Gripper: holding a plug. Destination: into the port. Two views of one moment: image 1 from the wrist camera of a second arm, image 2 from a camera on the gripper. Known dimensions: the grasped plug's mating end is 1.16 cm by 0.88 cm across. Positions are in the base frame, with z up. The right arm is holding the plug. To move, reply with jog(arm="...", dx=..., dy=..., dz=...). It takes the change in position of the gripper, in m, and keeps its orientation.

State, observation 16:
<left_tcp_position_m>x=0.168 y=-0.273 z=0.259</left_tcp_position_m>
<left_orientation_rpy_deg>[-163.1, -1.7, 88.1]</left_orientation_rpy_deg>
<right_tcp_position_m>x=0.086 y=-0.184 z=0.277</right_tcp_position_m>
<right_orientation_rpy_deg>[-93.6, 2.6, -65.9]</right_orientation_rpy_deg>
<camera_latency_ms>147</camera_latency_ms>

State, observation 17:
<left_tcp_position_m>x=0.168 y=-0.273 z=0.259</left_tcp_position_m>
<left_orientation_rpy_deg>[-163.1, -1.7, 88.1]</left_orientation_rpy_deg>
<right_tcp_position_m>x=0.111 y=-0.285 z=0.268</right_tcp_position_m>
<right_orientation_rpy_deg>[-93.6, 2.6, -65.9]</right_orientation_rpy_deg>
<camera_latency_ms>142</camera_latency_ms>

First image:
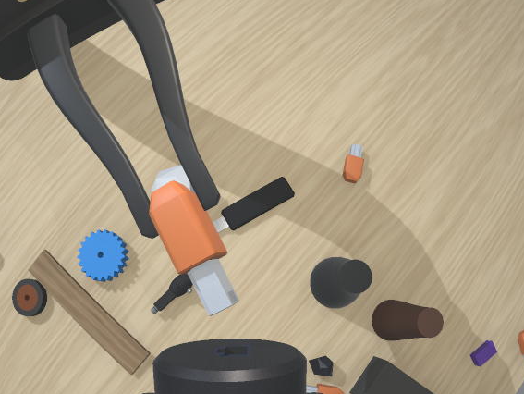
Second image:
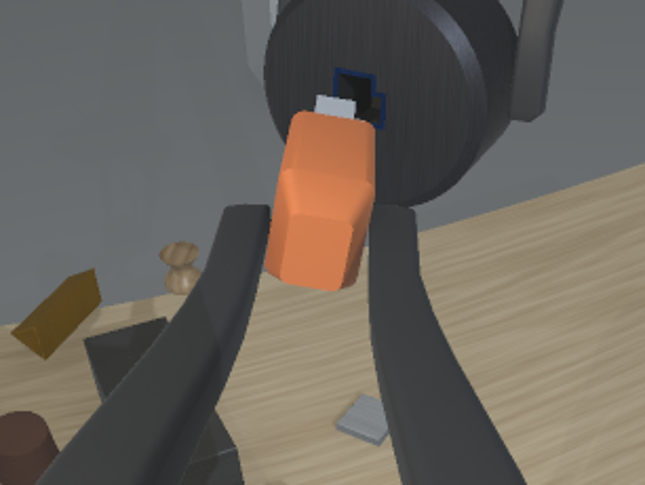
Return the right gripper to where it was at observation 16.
jog(arm="right", dx=-0.025, dy=0.101, dz=0.009)

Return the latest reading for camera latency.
142 ms
